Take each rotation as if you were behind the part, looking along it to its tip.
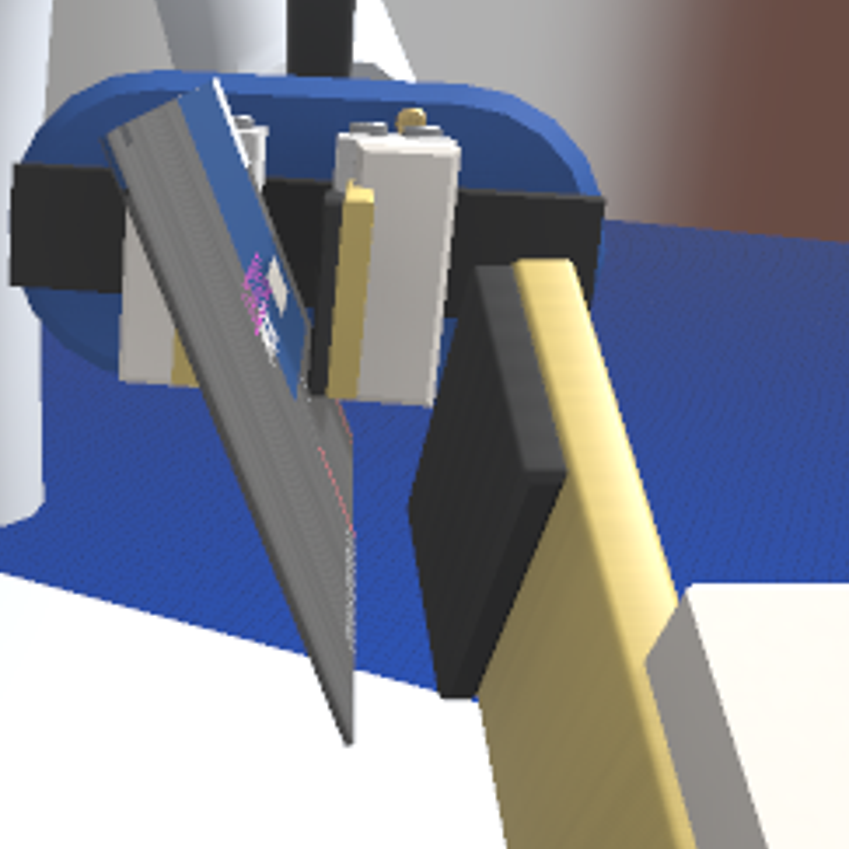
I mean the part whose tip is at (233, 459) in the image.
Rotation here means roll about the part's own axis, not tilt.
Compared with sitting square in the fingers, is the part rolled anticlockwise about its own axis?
no
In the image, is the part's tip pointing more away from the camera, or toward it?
toward
